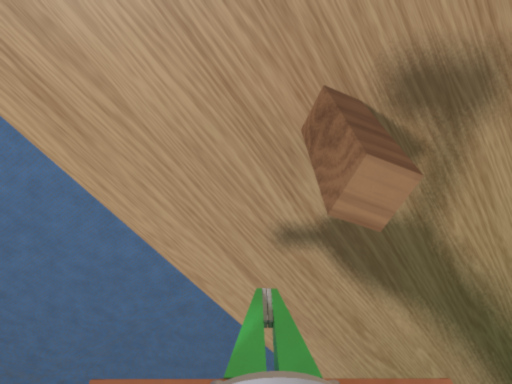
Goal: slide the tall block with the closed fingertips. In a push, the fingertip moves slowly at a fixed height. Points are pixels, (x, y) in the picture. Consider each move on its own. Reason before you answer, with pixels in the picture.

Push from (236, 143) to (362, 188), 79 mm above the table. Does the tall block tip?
Center of mass: (347, 147)
The push is 79 mm up, and the edge of the base is 13 mm past the center of mass.
Tipping takes table friction over about 0.2, and most tables have more.
Answer: Yes

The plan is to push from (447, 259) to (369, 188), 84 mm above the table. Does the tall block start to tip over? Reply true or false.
Center of mass: (347, 147)
The push is 84 mm up, and the edge of the base is 15 mm past the center of mass.
Tipping takes table friction over about 0.2, and most tables have more.
Answer: true
